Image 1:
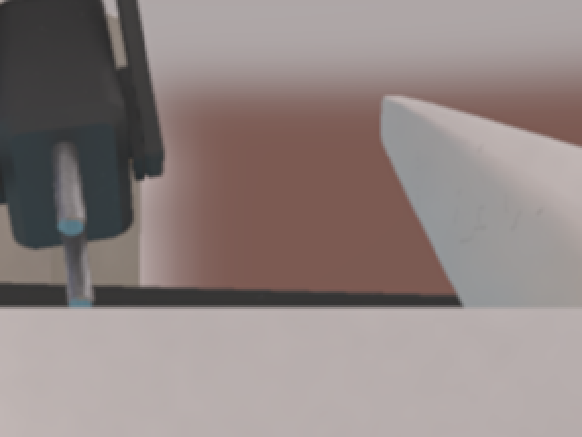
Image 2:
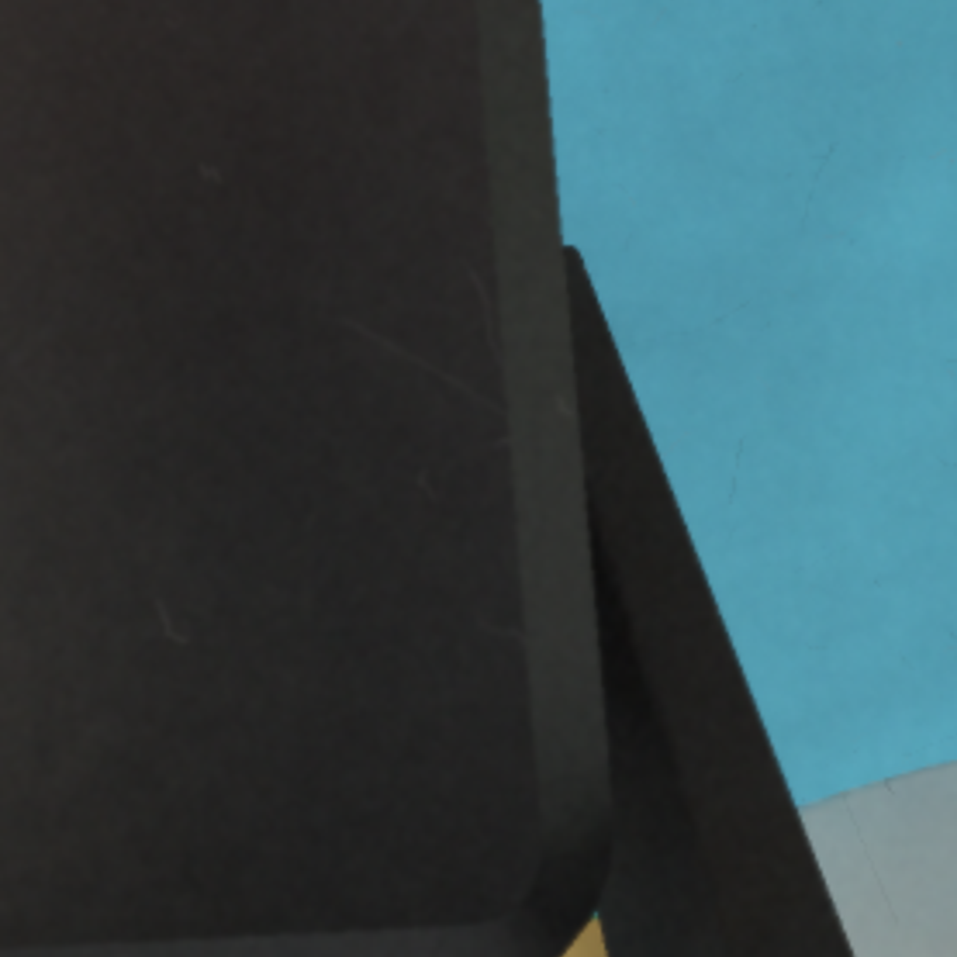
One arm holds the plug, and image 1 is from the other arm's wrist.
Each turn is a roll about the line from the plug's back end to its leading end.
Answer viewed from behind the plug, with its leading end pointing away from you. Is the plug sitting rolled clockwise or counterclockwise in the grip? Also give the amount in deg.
2.6° counterclockwise
